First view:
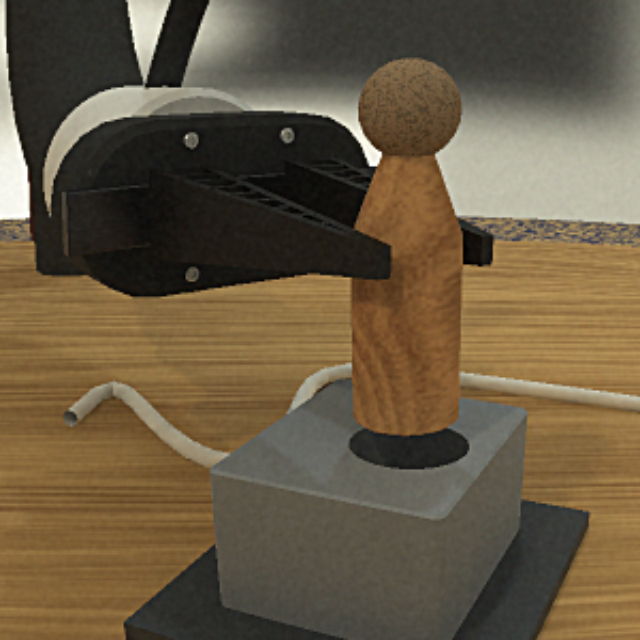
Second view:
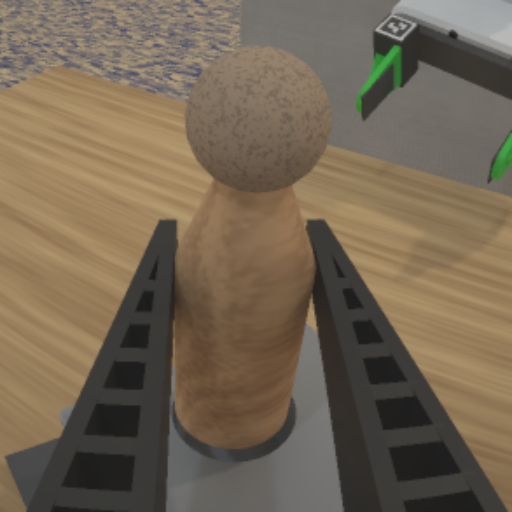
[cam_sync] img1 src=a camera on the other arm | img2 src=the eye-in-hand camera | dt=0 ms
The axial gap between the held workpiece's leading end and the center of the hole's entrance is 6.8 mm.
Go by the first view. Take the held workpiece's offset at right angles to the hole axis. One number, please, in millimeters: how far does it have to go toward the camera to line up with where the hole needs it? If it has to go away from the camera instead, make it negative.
+2.8 mm
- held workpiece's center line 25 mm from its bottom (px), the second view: (238, 336)
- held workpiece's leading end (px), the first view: (406, 415)
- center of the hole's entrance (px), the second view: (234, 410)
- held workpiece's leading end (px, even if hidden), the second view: (231, 404)
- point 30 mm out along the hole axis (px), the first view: (412, 331)
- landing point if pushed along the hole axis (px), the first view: (405, 439)
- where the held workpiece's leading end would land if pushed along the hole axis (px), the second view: (230, 419)
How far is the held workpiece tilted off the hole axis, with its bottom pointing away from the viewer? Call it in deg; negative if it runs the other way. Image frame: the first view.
1
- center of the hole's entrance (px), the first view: (409, 444)
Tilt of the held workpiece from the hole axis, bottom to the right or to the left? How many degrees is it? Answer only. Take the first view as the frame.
right, 2 deg
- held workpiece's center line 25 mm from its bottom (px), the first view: (406, 321)
